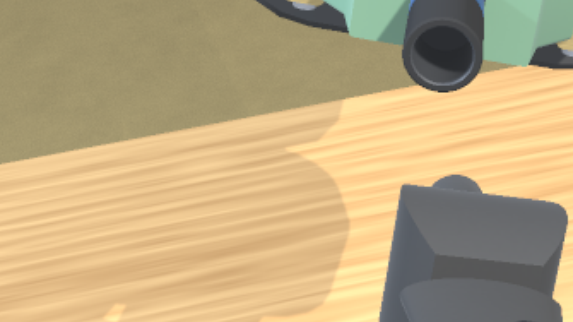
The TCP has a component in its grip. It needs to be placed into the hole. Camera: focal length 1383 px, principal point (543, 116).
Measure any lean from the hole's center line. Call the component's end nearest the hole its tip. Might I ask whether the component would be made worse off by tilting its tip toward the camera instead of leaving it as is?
No
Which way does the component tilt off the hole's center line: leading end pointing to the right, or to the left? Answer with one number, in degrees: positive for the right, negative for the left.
-6.7
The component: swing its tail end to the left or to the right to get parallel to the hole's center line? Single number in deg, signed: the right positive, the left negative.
-6.7
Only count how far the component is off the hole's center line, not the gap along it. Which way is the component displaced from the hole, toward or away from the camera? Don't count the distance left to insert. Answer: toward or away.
away
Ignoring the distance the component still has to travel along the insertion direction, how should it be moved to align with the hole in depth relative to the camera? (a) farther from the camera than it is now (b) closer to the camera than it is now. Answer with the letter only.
b
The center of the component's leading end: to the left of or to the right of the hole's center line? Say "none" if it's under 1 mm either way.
right
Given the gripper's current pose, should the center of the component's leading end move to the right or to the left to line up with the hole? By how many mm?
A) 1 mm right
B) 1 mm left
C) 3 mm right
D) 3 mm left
D
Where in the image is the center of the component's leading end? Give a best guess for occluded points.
(453, 197)
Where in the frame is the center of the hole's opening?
(442, 56)
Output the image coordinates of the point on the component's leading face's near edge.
(454, 176)
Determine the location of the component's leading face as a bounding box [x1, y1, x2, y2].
[430, 176, 476, 218]
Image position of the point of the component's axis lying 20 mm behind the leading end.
(467, 251)
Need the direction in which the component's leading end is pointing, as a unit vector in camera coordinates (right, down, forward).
[-0.16, -0.31, 0.94]
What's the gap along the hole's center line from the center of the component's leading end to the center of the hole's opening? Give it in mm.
24 mm
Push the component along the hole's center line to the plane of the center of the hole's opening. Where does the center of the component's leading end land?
(457, 131)
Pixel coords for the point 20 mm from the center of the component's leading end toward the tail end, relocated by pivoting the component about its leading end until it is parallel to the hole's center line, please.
(449, 265)
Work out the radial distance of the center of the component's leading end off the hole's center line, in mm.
13
